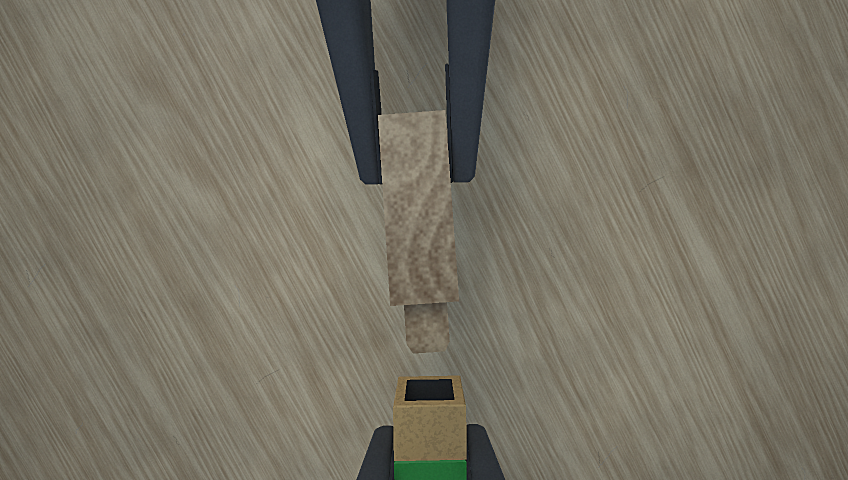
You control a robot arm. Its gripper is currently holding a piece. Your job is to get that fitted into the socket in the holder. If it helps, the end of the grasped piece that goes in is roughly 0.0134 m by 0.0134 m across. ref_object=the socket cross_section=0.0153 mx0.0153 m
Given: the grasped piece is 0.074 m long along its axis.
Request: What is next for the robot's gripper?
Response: Tilt the piece's rear end 3 degrees to the right and 7 degrees nearer to the camera, pivoting on its tip. Move the piece 2 mm nearer to the camera. Then guide it straight in.

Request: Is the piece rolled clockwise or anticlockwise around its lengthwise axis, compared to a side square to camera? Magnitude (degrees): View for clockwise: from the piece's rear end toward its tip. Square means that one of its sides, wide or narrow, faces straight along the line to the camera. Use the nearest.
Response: Clockwise, 2 degrees
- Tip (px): [429, 348]
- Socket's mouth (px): [429, 389]
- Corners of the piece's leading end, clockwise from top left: [415, 346], [444, 344], [445, 351], [413, 353]
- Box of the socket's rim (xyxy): [404, 379, 454, 400]
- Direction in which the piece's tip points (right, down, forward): [0.07, 1.00, -0.05]
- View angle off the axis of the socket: 65 degrees
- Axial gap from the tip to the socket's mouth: 13 mm
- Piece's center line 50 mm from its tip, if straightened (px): [427, 194]
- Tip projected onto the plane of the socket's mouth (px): [429, 386]
